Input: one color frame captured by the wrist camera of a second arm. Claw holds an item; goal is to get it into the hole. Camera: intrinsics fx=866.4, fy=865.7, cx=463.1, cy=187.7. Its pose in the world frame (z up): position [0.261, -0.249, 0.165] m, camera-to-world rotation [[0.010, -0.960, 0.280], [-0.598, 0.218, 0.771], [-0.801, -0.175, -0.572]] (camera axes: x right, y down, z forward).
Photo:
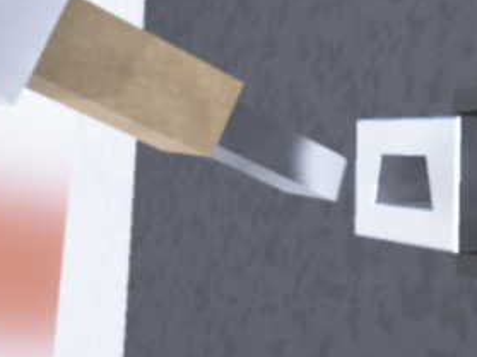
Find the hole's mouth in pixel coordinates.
[401, 180]

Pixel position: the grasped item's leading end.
[320, 177]

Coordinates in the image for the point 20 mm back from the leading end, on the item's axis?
[202, 119]

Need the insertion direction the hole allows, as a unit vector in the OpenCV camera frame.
[0.80, -0.01, 0.61]

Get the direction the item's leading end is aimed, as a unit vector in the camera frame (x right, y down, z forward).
[0.71, 0.39, 0.59]

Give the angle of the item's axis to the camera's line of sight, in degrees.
62°

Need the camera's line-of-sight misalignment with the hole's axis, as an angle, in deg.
57°

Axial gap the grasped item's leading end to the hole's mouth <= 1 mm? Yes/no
No

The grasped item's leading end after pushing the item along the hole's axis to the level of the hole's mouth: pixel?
[386, 177]

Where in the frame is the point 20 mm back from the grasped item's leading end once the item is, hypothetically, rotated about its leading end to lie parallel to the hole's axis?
[188, 178]

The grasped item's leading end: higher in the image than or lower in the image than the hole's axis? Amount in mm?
Higher, 0.5 mm

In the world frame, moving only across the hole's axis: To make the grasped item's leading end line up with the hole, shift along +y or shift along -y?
-y

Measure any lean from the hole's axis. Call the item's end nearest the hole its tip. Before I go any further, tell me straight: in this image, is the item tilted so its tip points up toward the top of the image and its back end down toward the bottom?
No

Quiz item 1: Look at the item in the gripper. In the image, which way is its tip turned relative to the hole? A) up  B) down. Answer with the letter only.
B

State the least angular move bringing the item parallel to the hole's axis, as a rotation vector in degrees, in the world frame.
[-8, -22, -1]

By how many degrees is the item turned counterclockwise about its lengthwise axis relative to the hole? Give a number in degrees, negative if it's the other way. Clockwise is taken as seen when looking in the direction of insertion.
-2

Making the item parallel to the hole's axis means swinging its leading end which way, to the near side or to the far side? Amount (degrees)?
Near side, 3°

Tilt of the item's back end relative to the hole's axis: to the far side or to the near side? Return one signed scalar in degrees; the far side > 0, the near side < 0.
-3

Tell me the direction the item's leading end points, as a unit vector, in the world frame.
[-0.20, 0.12, -0.97]

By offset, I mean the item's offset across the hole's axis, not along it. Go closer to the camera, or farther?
Closer.
